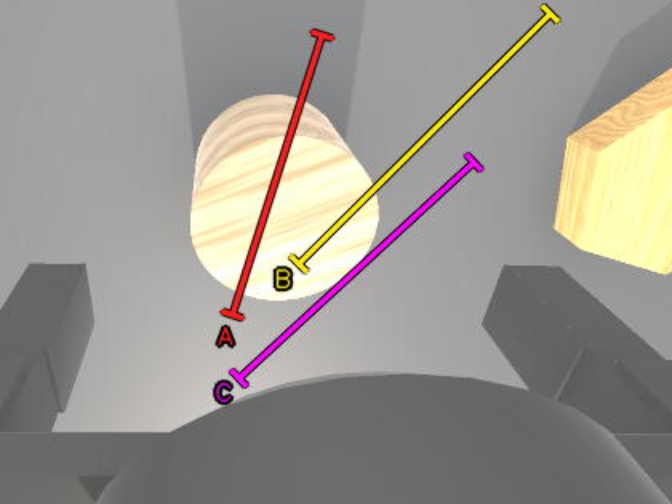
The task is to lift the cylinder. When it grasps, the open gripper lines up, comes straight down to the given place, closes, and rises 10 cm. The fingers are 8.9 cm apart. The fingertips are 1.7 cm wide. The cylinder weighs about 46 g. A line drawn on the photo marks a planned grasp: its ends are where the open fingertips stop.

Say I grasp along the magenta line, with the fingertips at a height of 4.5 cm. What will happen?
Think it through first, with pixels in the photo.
Open fingertips: (239, 378) and (473, 162)
Way in: clear.
Between the pads: nothing. They close 0.5 cm short of it.
Answer: The fingers miss it, and close on air.
